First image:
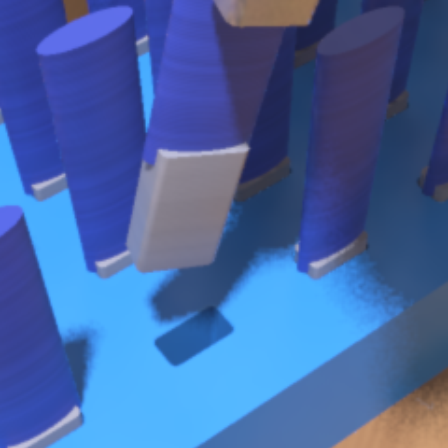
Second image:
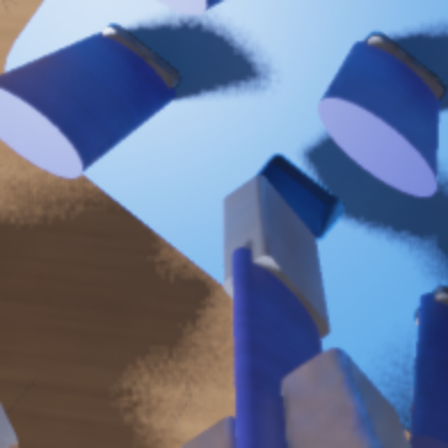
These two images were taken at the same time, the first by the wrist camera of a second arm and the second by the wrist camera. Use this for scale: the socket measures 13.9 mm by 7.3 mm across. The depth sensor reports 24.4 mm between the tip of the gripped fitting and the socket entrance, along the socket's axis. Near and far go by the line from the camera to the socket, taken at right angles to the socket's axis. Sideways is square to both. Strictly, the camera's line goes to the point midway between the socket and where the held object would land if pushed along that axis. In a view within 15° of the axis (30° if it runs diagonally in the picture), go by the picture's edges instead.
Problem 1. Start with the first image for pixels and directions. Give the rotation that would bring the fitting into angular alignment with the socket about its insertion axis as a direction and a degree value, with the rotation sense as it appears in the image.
anticlockwise 16 deg
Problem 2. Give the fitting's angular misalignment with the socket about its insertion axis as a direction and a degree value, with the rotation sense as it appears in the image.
clockwise 16 deg
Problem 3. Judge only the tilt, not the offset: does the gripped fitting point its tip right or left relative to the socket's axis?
left
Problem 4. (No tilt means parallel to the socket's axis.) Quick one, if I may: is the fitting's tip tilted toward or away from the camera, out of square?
Toward
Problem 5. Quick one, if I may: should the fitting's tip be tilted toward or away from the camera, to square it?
Away
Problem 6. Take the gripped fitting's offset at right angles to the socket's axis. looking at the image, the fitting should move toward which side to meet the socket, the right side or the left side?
the right side
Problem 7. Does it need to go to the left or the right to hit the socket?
right
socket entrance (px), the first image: (194, 334)
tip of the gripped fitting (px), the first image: (169, 254)
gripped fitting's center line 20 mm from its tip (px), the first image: (194, 159)
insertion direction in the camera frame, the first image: [0.01, 0.52, 0.85]
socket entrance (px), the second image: (297, 197)
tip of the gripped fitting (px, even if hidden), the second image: (269, 219)
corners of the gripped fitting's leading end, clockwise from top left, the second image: (222, 199), (260, 172), (317, 239), (279, 265)
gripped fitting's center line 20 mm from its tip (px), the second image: (276, 291)
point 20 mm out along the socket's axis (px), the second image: (281, 231)
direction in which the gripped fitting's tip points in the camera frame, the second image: [0.00, -0.37, 0.93]
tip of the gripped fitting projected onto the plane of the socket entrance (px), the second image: (291, 179)
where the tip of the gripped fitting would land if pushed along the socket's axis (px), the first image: (178, 335)
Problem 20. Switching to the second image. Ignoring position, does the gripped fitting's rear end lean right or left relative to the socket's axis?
right
